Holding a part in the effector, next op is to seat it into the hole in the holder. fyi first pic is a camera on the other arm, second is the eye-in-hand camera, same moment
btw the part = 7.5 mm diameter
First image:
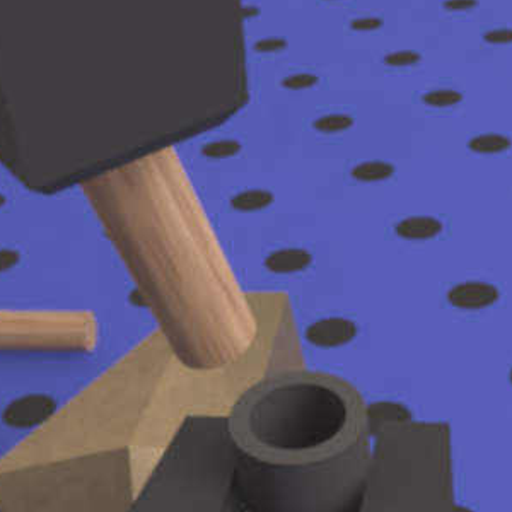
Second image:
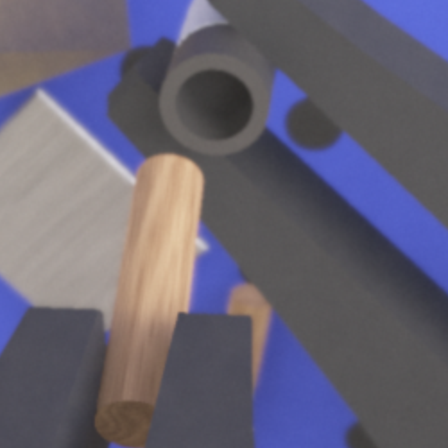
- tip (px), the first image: (214, 335)
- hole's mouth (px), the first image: (297, 415)
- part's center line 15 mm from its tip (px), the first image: (149, 211)
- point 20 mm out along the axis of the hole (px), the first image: (272, 230)
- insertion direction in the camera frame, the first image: [0.10, 0.75, 0.65]
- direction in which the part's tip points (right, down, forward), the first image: [0.28, 0.61, 0.74]
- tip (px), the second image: (169, 180)
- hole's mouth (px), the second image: (214, 105)
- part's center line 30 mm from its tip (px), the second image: (139, 392)
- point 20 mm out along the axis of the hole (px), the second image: (192, 188)
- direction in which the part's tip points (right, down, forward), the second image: [0.13, -0.72, 0.68]
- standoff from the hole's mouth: 9 mm
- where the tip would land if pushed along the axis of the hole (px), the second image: (180, 143)
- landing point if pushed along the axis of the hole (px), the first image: (228, 415)
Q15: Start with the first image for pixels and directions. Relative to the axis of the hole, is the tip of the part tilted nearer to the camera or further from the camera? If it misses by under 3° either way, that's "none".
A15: further
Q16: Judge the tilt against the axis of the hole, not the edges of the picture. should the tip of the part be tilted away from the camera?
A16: no
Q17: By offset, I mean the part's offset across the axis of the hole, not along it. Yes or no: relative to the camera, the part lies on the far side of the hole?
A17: Yes
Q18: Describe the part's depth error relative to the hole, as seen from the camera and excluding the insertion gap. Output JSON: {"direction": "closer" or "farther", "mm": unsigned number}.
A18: {"direction": "farther", "mm": 2}
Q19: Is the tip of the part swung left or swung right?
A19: It's swung right.
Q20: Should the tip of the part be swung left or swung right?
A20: It should be swung left.
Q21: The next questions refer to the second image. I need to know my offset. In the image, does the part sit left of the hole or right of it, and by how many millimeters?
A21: Left of it, 3 mm
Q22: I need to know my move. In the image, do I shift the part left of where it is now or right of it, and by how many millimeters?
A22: Right of it, 3 mm
